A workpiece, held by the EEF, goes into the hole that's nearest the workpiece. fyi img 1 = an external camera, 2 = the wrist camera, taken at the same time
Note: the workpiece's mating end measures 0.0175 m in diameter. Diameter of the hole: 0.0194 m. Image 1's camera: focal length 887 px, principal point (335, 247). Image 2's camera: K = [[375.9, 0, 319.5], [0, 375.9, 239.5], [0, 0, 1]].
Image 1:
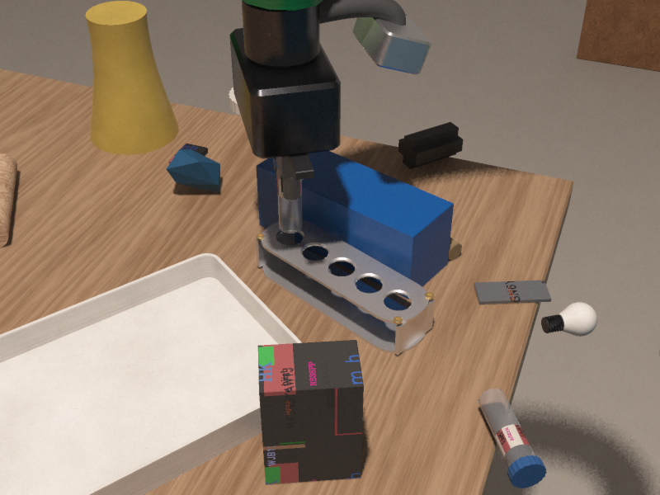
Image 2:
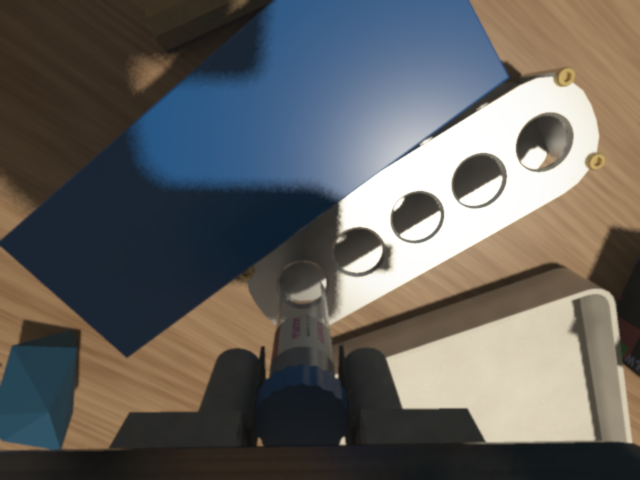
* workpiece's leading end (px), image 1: (290, 227)
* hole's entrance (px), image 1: (290, 236)
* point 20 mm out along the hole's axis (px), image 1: (289, 214)
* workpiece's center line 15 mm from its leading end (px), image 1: (290, 210)
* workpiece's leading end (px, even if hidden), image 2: (303, 293)
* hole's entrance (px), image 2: (302, 285)
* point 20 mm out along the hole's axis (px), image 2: (302, 309)
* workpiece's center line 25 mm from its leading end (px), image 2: (302, 329)
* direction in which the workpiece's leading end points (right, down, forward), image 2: [-0.04, -0.33, 0.94]
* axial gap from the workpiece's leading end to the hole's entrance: 8.6 mm
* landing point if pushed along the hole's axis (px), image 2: (303, 283)
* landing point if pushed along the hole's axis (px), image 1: (291, 236)

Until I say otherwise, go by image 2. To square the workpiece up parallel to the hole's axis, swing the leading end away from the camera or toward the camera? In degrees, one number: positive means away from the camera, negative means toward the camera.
0
